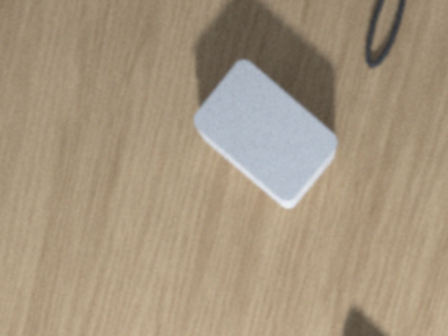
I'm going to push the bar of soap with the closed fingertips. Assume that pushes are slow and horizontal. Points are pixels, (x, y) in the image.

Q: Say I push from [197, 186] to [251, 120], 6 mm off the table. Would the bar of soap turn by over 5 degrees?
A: Yes
